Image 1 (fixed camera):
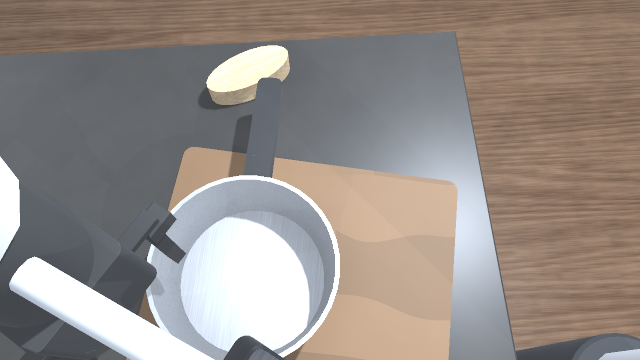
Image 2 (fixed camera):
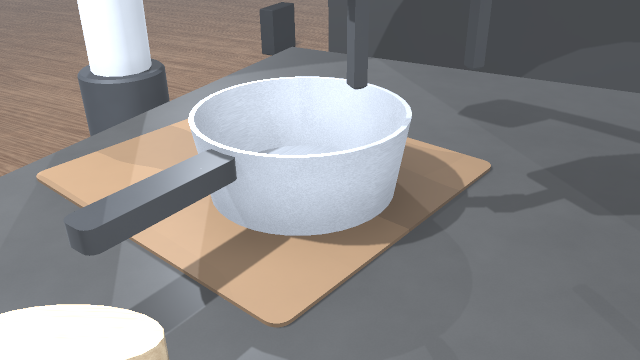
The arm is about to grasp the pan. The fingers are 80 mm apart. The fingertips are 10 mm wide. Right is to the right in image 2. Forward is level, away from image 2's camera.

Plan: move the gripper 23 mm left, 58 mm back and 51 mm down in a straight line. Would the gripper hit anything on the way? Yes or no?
Yes
